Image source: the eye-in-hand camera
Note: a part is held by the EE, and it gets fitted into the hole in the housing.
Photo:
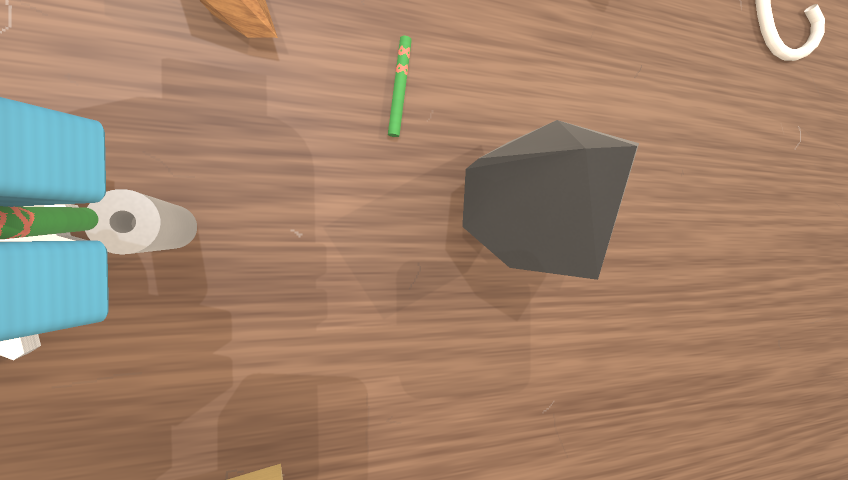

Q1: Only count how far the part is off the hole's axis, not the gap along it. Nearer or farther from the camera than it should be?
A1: farther

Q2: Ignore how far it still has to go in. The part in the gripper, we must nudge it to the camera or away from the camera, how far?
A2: To the camera, 3.3 mm.

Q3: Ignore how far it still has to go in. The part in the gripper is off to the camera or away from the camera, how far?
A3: Away from the camera, 3.3 mm.

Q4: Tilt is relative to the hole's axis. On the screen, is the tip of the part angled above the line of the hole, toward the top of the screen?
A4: Yes

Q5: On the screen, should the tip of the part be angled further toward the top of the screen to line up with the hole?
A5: No
